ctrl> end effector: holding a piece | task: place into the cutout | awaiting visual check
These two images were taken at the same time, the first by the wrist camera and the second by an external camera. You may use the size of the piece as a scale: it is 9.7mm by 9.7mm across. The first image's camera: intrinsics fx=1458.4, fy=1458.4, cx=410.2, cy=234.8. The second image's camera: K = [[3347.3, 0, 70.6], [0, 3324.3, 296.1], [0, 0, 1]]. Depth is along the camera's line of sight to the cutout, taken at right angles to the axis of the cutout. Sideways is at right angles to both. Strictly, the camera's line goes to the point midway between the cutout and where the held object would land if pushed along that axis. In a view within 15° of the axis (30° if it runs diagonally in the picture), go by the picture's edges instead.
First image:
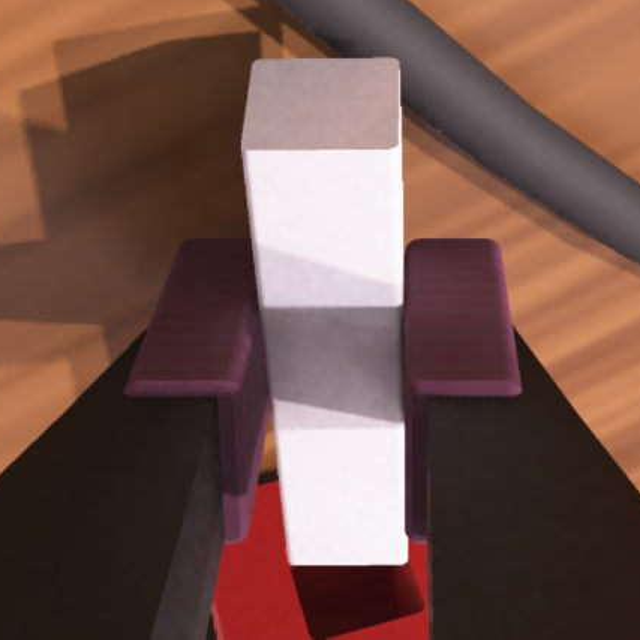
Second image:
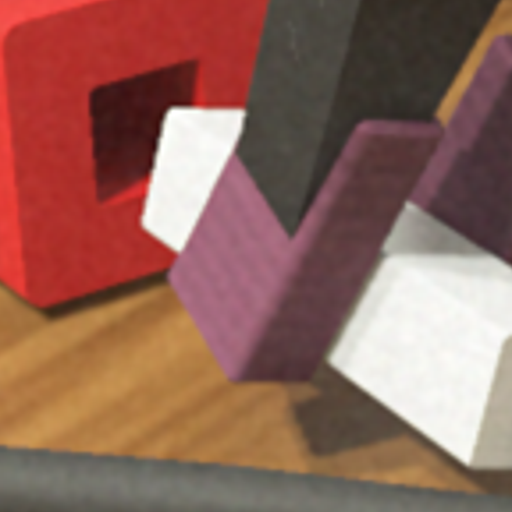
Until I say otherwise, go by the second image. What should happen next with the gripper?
Twist the piece 17 degrees counterclockwise, as seen from its tail end. Then guide it straight in.
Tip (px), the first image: (349, 516)
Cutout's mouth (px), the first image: (353, 577)
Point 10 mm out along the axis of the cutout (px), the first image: (349, 510)
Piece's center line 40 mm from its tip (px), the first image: (325, 136)
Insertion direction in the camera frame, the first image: [0.01, 0.72, 0.70]
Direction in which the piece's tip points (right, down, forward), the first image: [0.01, 0.74, 0.67]
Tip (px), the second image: (208, 170)
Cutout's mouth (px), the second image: (149, 132)
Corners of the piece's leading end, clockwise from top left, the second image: (169, 109), (275, 113), (247, 230), (141, 228)
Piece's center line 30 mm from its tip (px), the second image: (433, 325)
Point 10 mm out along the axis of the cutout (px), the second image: (215, 173)
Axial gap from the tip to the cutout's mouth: 0.90 cm
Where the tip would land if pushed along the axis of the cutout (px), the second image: (149, 134)
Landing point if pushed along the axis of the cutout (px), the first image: (353, 575)
